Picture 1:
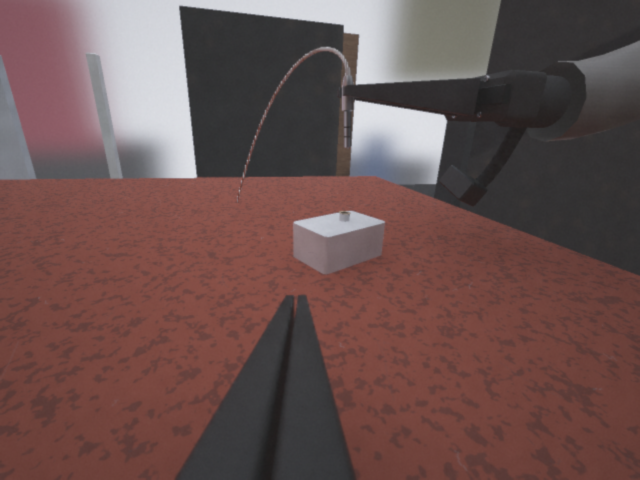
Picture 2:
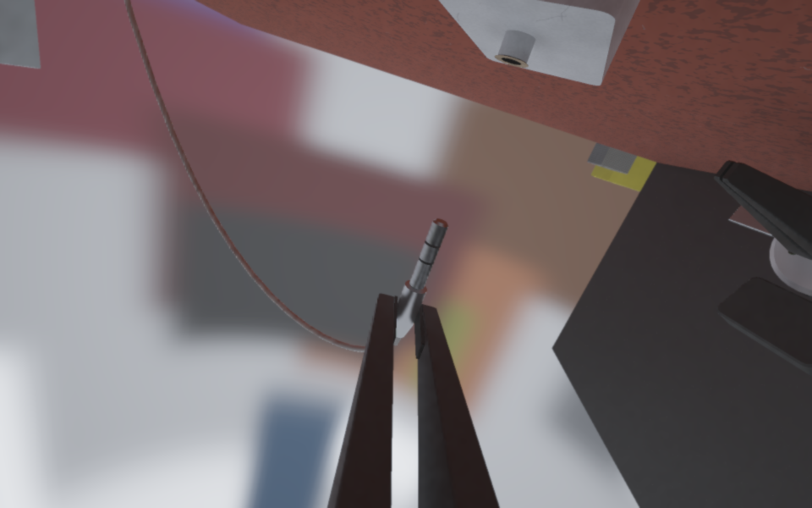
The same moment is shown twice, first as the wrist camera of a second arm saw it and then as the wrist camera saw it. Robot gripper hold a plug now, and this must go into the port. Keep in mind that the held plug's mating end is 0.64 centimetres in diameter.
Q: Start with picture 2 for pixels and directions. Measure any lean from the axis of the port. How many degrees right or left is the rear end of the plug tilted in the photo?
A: 2° left.

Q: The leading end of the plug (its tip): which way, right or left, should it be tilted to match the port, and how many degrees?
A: Left, 2°

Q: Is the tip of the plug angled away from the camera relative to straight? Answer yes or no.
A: no
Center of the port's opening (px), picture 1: (344, 212)
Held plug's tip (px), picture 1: (347, 148)
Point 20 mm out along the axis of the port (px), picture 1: (346, 190)
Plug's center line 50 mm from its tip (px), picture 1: (347, 83)
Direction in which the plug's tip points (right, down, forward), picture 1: [0.03, 0.94, 0.34]
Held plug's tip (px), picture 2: (441, 221)
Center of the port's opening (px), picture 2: (511, 61)
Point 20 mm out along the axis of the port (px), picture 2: (487, 126)
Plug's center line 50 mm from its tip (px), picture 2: (401, 324)
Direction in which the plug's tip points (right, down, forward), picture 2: [0.30, -0.85, -0.42]
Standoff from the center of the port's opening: 55.9 mm
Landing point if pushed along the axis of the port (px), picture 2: (499, 57)
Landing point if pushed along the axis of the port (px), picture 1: (343, 211)

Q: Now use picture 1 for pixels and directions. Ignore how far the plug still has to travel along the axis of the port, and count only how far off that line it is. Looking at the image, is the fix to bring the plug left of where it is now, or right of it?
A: The fix is to bring it right.

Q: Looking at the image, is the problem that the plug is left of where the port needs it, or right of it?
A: It's left of it.
